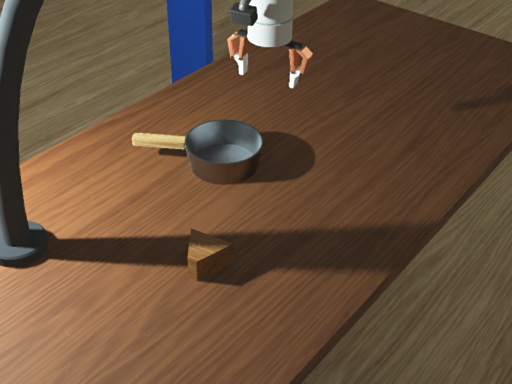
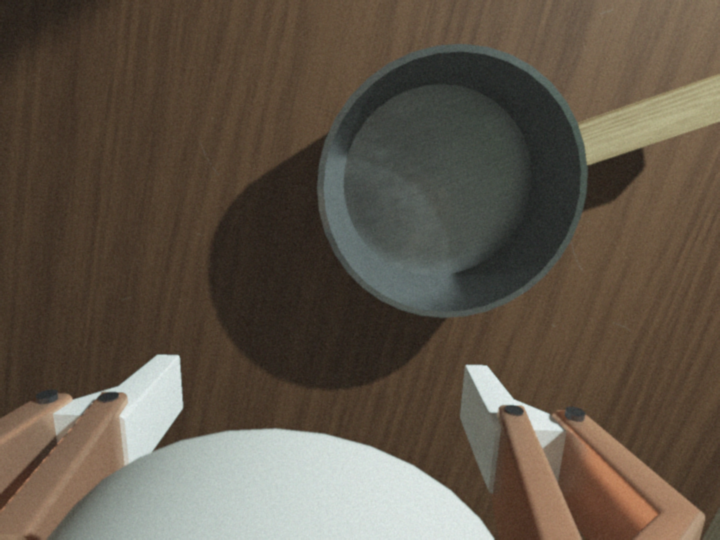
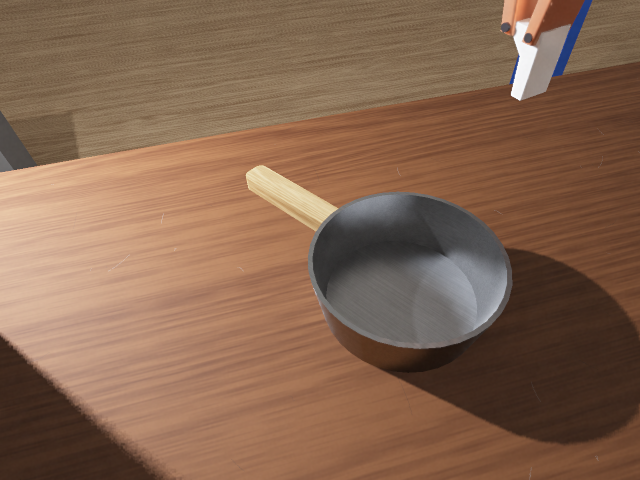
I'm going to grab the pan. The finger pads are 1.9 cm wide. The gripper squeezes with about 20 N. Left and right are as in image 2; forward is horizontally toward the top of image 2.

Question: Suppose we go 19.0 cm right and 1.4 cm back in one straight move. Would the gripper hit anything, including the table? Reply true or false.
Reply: false
